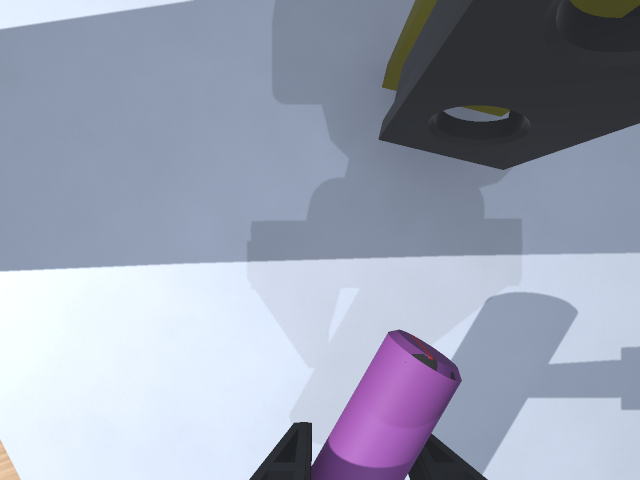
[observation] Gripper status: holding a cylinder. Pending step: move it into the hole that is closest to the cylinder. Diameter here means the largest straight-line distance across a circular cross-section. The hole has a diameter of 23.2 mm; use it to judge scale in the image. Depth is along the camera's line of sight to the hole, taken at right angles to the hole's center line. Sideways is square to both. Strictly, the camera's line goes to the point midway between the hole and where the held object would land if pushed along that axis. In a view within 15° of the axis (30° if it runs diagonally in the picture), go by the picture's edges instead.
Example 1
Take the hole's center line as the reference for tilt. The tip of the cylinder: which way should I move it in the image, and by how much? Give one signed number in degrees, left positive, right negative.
15°

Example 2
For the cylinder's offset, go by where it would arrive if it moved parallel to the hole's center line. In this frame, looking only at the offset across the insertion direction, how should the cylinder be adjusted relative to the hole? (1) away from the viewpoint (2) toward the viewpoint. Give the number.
1

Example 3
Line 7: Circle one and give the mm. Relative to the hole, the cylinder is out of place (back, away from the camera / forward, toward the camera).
Forward, toward the camera, 2.1 mm

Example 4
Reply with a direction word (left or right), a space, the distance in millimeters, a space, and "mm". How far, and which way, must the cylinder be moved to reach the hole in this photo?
left 0.9 mm
